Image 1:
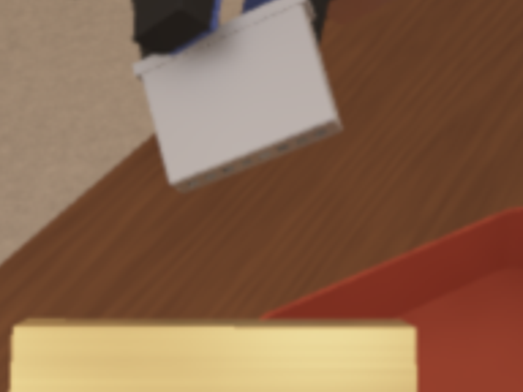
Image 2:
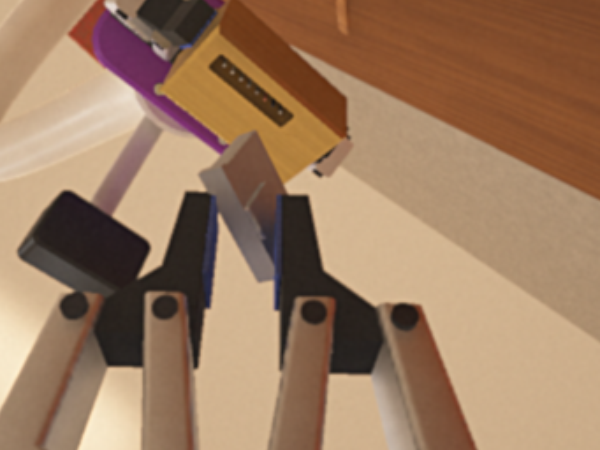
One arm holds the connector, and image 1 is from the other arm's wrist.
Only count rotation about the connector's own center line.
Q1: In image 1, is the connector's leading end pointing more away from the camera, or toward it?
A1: Toward
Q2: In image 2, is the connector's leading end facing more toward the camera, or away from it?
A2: Away
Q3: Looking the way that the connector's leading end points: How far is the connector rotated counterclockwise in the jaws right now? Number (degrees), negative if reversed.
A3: 29
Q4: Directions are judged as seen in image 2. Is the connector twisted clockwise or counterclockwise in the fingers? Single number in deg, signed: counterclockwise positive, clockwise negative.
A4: 29
